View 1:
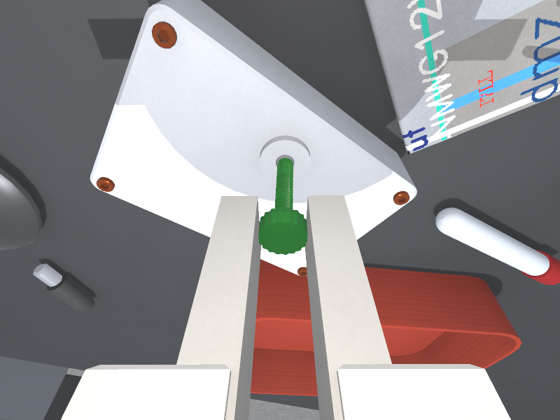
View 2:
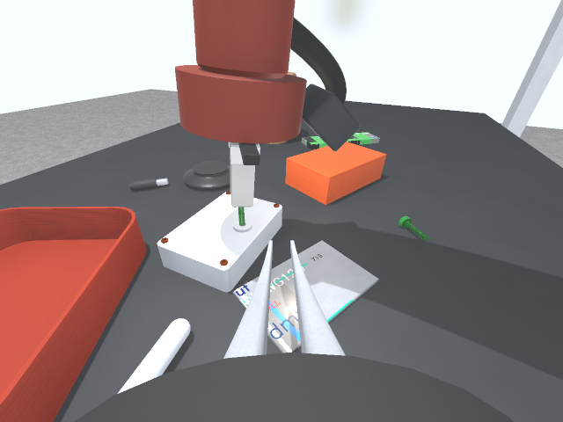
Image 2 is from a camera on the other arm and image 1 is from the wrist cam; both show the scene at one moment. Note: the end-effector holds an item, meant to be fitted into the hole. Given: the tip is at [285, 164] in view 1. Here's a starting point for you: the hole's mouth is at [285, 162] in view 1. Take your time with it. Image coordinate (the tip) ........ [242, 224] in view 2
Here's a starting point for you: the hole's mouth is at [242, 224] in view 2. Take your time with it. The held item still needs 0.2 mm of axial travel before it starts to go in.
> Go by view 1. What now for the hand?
It's lined up and straight, so push it straight in.
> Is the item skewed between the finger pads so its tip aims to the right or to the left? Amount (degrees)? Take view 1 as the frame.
right, 2°
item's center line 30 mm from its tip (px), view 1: [282, 235]
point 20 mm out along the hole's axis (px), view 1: [285, 205]
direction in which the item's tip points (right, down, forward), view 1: [0.03, -0.68, 0.73]
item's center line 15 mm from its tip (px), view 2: [241, 209]
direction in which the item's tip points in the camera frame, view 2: [-0.02, 0.86, 0.52]
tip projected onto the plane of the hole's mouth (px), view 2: [242, 224]
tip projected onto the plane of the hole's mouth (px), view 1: [285, 163]
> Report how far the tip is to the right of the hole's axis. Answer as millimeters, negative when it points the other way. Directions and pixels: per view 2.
0
